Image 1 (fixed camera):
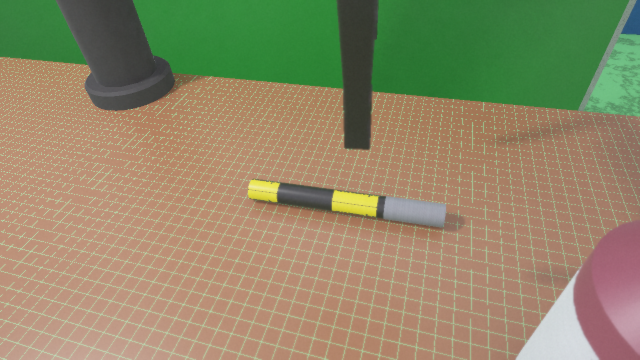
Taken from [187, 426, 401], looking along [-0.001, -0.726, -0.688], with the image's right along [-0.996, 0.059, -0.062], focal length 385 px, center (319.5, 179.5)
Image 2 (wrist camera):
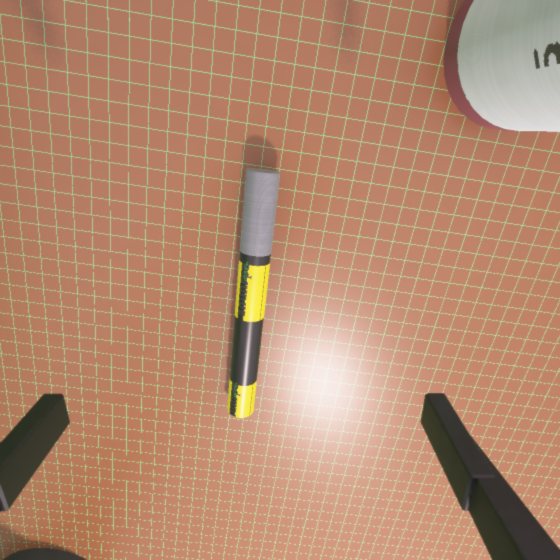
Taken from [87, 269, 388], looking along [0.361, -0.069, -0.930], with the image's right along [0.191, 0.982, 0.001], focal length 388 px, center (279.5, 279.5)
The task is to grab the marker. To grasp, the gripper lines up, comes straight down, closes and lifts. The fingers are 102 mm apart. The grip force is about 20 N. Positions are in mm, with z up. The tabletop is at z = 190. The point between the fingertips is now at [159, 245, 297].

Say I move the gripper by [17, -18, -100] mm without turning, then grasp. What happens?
It's held firmly, and lifts cleanly.

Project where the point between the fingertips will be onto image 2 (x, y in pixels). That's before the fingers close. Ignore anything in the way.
[235, 314]

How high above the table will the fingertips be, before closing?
7 mm

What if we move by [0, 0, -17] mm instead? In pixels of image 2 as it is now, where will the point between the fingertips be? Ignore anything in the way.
[249, 373]

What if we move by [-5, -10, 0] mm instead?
[206, 399]
